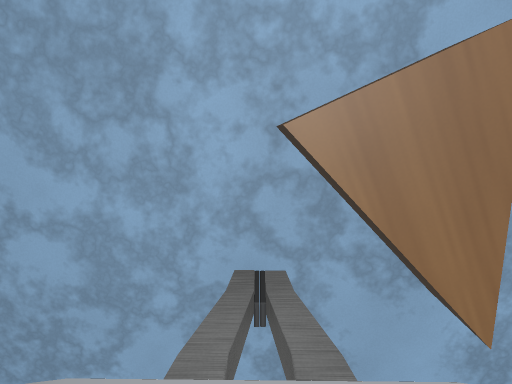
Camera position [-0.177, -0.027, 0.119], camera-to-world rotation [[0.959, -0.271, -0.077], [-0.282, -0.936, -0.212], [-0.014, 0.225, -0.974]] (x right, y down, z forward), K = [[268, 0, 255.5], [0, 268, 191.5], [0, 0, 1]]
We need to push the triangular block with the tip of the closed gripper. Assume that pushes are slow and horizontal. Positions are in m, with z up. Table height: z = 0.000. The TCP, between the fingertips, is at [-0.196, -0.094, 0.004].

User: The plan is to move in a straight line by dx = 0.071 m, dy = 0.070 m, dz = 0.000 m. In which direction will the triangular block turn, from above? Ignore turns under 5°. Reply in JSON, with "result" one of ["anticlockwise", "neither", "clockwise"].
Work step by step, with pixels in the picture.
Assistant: The push goes from [259, 280] to [382, 84].
In the picture, it goes mostly up.
The center of mass is at [407, 169]. Projected to the push's height, it's at [390, 165].
The push's line passes left of the center of mass.
Pushing up, left of the center of mass, turns it clockwise.
Answer: {"result": "clockwise"}

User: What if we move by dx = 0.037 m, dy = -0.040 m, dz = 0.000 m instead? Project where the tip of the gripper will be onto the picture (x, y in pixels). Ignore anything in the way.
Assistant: [354, 332]

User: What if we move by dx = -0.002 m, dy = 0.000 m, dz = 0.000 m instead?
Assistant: [256, 281]

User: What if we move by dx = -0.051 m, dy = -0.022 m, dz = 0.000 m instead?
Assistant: [174, 342]

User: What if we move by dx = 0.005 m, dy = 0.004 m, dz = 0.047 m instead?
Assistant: [271, 351]
